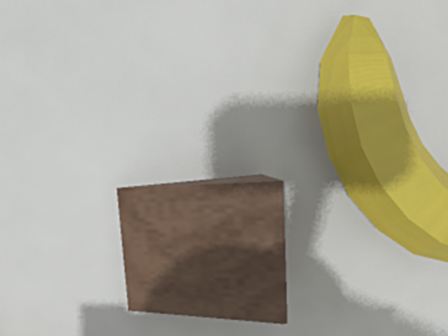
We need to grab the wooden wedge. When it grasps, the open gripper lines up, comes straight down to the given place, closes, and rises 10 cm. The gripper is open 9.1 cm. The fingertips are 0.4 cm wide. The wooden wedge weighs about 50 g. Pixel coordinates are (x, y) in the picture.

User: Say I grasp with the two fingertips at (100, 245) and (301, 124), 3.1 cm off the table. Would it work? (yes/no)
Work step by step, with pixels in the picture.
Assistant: Way in: clear.
Between the pads: nothing. They close 0.3 cm to the side of it.
Answer: no
